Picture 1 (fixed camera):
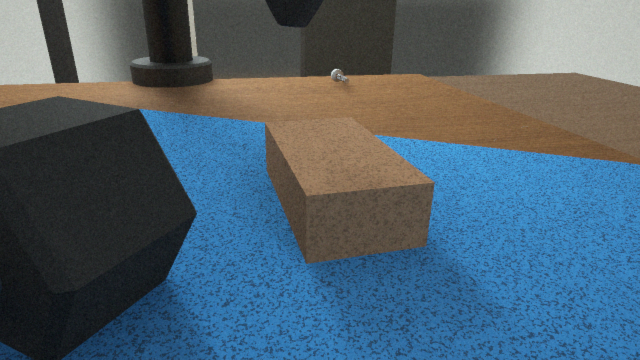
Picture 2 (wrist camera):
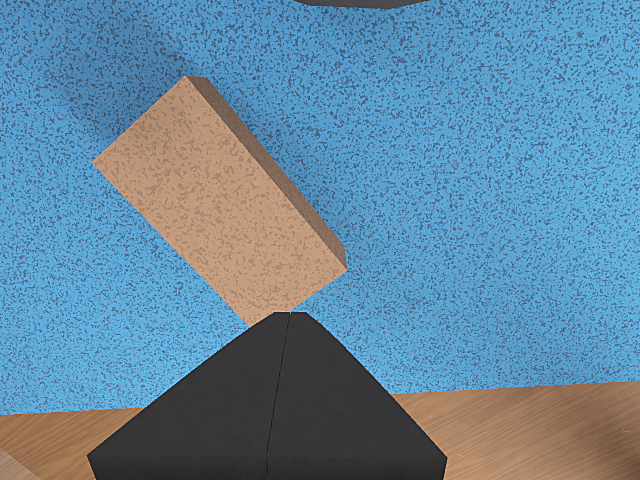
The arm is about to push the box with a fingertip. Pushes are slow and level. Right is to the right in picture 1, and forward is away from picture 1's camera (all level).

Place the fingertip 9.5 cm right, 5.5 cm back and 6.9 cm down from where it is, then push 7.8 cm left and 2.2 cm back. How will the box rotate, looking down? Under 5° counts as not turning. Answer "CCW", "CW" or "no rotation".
CW
